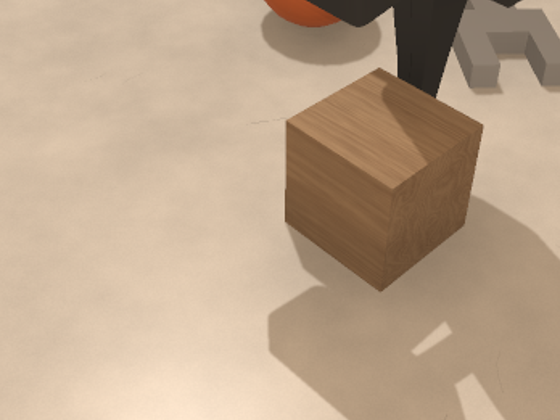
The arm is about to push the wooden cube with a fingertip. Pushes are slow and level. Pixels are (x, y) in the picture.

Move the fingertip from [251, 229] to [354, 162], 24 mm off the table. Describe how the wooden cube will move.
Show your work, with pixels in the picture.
In the picture, it goes mostly right.
The center of mass is at [379, 175]. Projected to the push's height, it's at [379, 182].
The push's line passes above the center of mass.
Pushing right, above the center of mass, turns it clockwise.
Answer: It slides, and turns clockwise by about 30° (seen from above).
